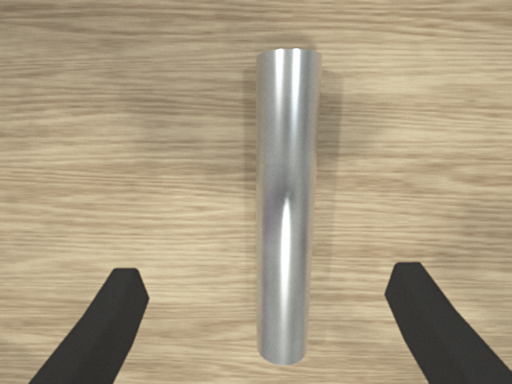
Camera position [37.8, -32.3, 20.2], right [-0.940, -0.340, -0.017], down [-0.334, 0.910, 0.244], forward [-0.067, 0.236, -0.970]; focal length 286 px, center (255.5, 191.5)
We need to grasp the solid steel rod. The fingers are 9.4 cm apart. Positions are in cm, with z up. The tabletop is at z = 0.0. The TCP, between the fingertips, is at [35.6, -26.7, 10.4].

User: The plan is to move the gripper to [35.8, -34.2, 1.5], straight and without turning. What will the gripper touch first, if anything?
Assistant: Nothing

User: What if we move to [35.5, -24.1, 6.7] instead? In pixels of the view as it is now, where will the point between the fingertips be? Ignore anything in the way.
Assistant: [249, 284]

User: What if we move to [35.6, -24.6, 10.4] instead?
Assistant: [247, 325]

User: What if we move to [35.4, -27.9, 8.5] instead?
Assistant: [278, 237]

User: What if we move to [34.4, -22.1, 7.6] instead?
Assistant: [255, 333]

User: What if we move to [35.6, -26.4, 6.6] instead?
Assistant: [261, 246]

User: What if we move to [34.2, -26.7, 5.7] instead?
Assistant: [288, 243]
